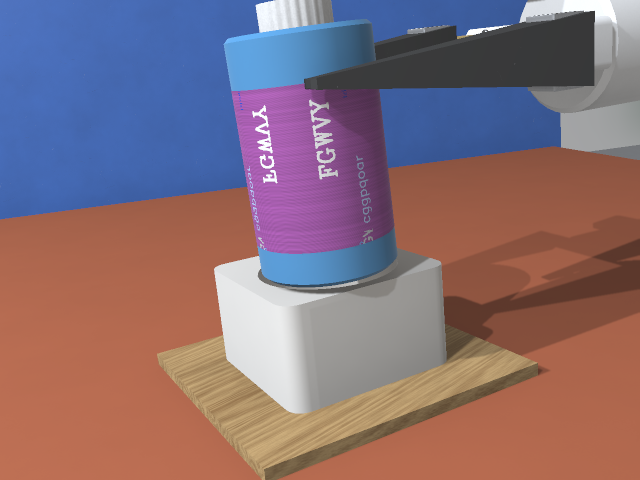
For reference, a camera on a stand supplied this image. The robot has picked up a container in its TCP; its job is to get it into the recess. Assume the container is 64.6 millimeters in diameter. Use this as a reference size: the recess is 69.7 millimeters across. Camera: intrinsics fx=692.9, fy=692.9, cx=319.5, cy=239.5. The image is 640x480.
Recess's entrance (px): (327, 266)
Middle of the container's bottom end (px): (329, 264)
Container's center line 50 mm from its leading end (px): (315, 160)
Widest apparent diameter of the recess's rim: 141 px
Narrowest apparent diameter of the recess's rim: 39 px
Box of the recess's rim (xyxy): [257, 247, 397, 289]
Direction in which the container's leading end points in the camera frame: [0.14, 0.95, 0.27]
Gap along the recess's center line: 5.3 mm
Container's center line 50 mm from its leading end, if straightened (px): (319, 159)
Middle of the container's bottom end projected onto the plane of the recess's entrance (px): (330, 275)

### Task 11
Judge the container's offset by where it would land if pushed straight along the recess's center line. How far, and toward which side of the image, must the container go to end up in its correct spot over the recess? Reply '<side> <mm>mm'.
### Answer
left 1.2mm

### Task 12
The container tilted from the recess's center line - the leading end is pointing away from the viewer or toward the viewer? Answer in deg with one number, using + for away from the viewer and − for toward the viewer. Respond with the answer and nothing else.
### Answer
+1.5

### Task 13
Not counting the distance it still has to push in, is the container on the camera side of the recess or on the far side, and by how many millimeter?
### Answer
On the camera side, 14.9 mm.

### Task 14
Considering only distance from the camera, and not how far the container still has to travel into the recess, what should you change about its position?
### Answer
Move it farther from the camera

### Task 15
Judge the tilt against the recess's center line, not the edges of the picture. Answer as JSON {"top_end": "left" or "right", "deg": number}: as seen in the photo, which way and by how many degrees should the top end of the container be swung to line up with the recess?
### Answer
{"top_end": "right", "deg": 2.3}
